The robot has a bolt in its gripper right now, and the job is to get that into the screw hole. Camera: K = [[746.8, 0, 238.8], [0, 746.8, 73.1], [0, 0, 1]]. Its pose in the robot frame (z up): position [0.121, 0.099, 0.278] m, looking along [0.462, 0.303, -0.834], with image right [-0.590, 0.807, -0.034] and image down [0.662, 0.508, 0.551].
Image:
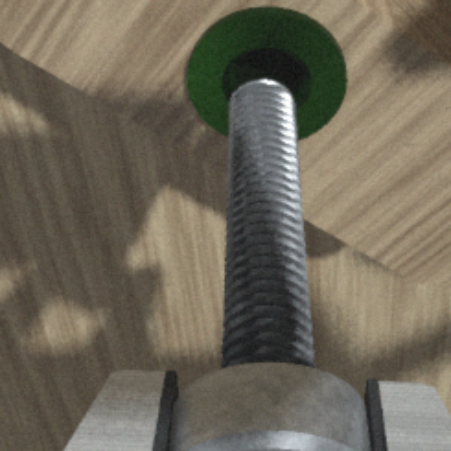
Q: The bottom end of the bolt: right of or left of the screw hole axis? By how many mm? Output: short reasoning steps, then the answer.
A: Tip at [262, 103], screw hole at [266, 83]
Gap along the axis ≈ 2.5 mm
Pushed straight in, it lands at [262, 93]
Its miss has a component of 4.3 px left
Scale that way ≈ 6.54 px/mm
Offset = 4.3 / 6.54 = 0.7 mm
Answer: left, 0.7 mm
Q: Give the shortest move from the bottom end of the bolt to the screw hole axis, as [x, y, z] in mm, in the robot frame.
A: [-1.9, -0.6, 0.0]
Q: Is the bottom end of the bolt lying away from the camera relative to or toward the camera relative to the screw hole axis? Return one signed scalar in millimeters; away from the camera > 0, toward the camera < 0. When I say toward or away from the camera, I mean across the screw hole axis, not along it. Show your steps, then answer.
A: Tip at [262, 103], screw hole at [266, 83]
Gap along the axis ≈ 2.5 mm
Pushed straight in, it lands at [262, 93]
Its miss has a component of 10.1 px away from the camera
Scale that way ≈ 5.38 px/mm
Offset = 10.1 / 5.38 = 1.9 mm
Answer: 1.9
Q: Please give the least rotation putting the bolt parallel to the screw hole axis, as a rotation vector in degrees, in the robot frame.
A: [3, -2, 0]
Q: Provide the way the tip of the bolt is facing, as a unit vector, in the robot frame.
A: [-0.03, -0.05, -1.00]
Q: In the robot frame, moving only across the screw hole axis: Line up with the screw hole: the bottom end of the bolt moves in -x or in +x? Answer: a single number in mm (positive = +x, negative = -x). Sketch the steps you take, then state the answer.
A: Move right ≈ 0.7 mm, along [-0.60, 0.80, 0.00]
Move away from the camera ≈ -1.9 mm, along [0.80, 0.60, 0.00]
x: 0.7 × -0.6 + -1.9 × 0.8 = -1.9 mm
Answer: -1.9
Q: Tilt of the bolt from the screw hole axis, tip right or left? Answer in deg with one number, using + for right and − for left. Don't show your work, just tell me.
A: -1
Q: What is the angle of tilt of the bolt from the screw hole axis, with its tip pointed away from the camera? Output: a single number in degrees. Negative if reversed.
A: -3
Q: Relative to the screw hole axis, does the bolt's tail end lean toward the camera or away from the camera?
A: away
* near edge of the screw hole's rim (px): [267, 51]
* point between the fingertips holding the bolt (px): [270, 387]
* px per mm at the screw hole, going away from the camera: 5.4
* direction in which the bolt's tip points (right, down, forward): [0.01, -0.60, 0.80]
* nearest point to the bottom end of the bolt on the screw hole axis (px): [266, 93]
